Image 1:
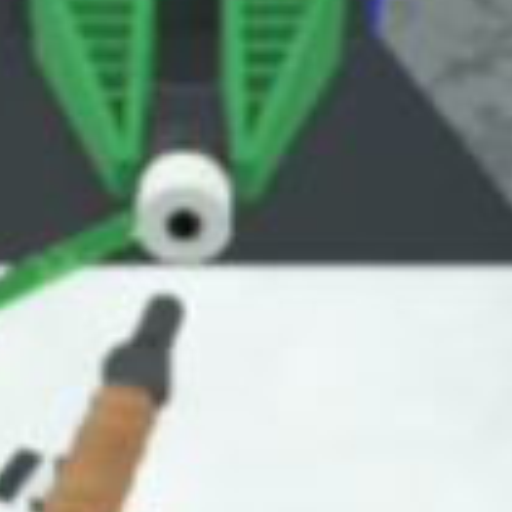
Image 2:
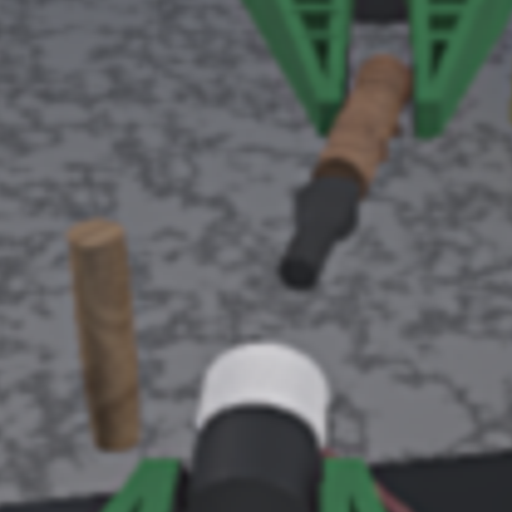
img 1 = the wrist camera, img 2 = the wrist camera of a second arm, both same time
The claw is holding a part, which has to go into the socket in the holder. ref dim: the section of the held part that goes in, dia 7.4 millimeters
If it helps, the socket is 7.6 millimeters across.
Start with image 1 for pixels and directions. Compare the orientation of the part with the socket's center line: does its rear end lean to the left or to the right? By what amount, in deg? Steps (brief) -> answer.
Leading end at [166, 308]
50 mm back along its center line: [89, 494]
If it were straight, that would be at [159, 499]
The difference has a component of 70.1 px to the left
At about 7.09 px/mm, that's 70.1 / 7.09 = 9.9 mm
Its rear end leans asin(9.9 / 50) = 11° that way, so its leading end points to the right
Answer: Left, 11 degrees
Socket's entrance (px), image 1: [184, 225]
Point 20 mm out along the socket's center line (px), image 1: [183, 278]
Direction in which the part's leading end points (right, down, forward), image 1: [0.20, -0.63, 0.75]
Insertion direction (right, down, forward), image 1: [0.00, -0.65, 0.76]
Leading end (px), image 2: [297, 275]
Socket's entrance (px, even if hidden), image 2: [266, 390]
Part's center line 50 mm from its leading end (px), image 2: [360, 136]
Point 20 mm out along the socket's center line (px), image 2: [275, 310]
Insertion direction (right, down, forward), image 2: [0.01, 0.63, -0.78]
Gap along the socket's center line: 30.1 mm
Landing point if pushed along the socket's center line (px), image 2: [285, 390]
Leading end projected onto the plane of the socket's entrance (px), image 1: [169, 225]
